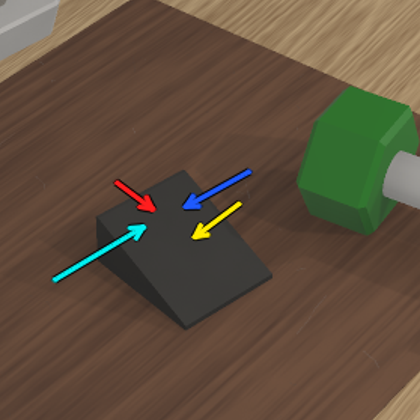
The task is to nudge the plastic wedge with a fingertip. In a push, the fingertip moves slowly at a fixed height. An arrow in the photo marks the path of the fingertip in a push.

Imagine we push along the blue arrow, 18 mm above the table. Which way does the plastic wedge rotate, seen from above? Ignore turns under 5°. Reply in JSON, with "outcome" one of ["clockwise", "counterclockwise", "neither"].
{"outcome": "counterclockwise"}
